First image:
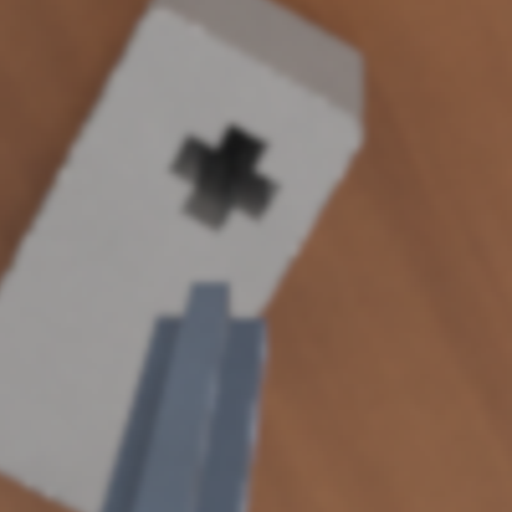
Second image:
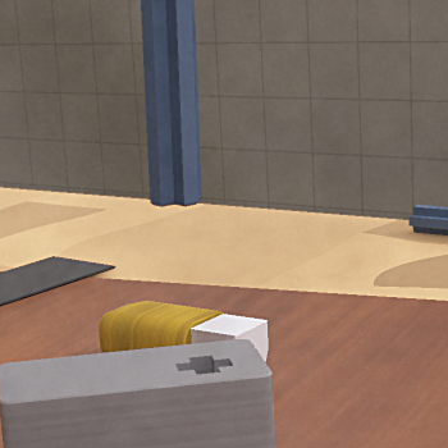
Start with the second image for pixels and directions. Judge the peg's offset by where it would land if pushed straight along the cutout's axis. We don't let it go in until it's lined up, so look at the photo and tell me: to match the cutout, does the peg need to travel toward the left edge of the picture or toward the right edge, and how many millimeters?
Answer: Toward the right edge, 3.8 mm

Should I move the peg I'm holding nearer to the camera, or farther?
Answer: I should move it farther.
